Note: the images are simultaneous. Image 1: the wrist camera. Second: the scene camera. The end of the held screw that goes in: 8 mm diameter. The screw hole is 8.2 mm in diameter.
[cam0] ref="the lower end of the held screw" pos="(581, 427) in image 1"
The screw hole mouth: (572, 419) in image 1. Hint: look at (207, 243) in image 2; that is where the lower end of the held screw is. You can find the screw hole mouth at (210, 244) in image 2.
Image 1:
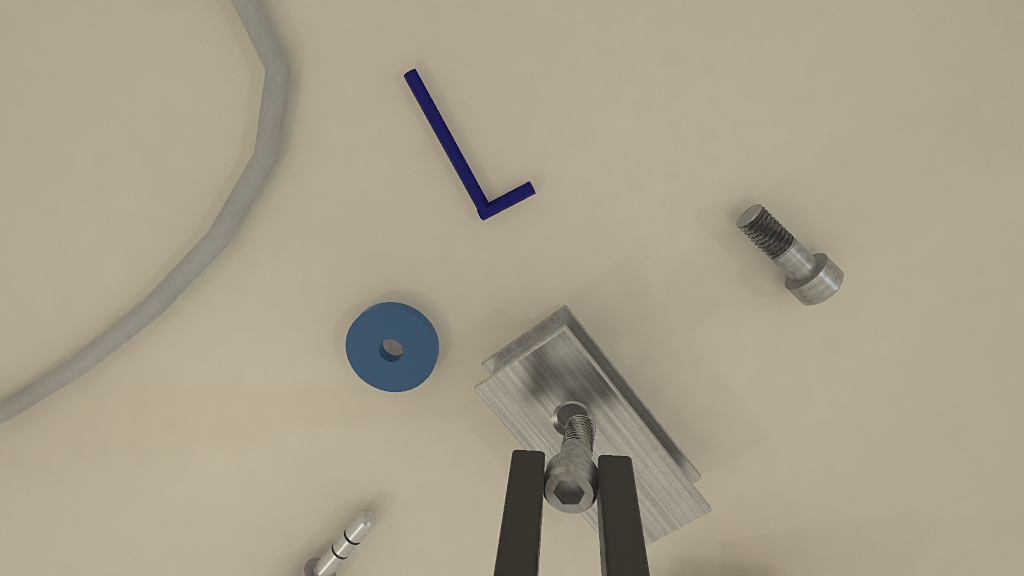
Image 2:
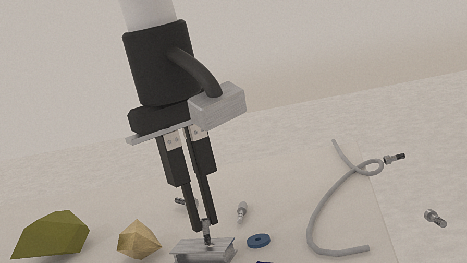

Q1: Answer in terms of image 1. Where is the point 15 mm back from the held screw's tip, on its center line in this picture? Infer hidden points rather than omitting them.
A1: (575, 459)

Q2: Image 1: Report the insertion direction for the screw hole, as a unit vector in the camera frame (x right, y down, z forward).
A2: [0.10, -0.32, 0.94]

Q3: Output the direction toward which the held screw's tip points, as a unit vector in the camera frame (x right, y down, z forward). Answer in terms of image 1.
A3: [0.21, -0.32, 0.92]

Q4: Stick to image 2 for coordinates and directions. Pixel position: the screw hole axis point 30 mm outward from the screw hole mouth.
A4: (204, 220)

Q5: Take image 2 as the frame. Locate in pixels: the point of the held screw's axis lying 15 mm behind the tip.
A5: (206, 231)

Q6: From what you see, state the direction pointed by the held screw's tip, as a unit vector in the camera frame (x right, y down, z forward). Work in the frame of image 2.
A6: [0.13, 0.97, 0.20]

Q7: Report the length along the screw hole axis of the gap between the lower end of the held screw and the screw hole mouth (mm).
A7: 2.0

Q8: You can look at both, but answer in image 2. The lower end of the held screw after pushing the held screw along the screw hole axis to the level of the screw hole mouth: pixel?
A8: (208, 245)

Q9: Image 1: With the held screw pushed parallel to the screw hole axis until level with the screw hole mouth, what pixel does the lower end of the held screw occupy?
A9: (580, 423)

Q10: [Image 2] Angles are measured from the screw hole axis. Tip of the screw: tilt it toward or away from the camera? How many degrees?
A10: Away, 3°

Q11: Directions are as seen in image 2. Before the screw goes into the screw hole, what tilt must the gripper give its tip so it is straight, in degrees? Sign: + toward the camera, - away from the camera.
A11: -3°

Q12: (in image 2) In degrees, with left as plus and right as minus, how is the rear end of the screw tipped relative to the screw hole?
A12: -6°

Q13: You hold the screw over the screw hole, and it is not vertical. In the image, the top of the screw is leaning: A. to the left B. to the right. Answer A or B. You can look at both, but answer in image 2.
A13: B

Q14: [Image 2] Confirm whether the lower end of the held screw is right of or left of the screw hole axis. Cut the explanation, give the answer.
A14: left

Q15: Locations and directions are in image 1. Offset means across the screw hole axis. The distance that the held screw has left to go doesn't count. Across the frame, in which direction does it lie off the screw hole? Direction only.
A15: right

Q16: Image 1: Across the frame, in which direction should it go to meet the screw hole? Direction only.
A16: left

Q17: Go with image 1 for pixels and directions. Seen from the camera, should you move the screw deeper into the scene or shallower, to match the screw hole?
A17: Shallower

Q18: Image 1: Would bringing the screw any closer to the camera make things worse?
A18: No

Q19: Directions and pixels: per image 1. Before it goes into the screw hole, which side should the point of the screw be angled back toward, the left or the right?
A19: It should be angled back toward the left.

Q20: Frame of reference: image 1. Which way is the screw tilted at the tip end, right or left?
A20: Right
